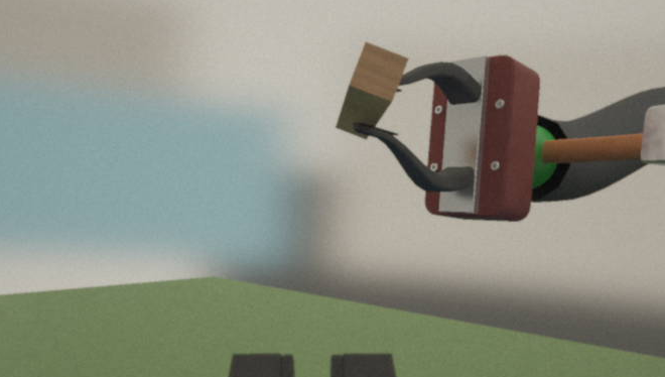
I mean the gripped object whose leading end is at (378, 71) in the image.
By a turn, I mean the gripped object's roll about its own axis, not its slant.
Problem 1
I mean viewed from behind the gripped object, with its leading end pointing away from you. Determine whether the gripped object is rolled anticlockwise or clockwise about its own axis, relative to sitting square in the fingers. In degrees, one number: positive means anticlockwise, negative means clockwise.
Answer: 16.4
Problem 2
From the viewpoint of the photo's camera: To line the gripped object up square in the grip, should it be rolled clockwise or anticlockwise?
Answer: anticlockwise
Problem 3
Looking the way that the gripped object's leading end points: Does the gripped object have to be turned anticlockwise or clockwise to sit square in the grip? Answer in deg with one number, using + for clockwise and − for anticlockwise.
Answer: 16.4
